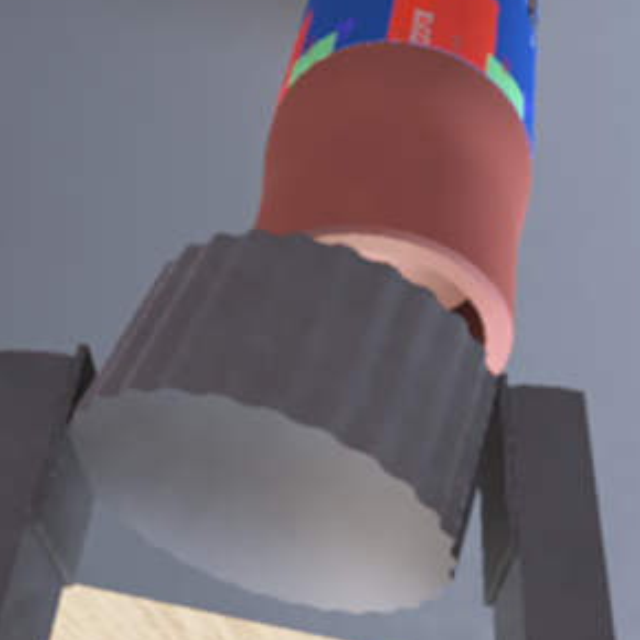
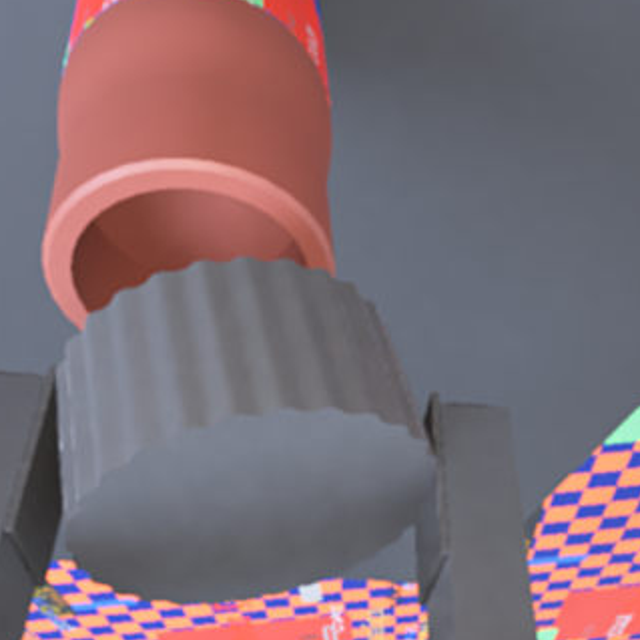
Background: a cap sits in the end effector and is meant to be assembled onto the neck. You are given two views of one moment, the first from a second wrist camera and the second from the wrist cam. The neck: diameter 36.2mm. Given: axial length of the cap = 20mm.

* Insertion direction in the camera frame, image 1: [0.09, -0.83, 0.55]
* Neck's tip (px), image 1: (371, 336)
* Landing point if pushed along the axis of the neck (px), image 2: (231, 318)
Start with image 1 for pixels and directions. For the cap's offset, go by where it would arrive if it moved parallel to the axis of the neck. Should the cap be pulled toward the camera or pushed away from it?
pushed
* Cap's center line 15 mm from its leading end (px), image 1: (278, 476)
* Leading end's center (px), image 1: (323, 370)
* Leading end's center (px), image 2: (231, 383)
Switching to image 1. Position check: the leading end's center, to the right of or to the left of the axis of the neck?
Left
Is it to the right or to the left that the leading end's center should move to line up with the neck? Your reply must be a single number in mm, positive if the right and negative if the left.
5.0
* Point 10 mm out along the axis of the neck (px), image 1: (361, 398)
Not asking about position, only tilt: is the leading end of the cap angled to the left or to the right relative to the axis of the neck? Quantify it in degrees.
10 degrees right
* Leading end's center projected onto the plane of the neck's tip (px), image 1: (337, 299)
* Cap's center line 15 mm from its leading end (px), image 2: (253, 483)
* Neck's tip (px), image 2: (193, 285)
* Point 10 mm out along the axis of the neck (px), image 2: (191, 345)
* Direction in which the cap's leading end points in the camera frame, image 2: [-0.25, -0.82, 0.52]
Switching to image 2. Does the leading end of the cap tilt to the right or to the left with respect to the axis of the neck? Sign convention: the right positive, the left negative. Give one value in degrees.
-10
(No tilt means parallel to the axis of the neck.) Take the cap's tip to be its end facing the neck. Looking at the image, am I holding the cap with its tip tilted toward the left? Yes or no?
Yes
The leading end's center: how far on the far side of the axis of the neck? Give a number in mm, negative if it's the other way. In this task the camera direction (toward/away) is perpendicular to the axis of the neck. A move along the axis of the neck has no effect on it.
5.7
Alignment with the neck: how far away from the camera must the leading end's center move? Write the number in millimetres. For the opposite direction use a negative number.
-5.7
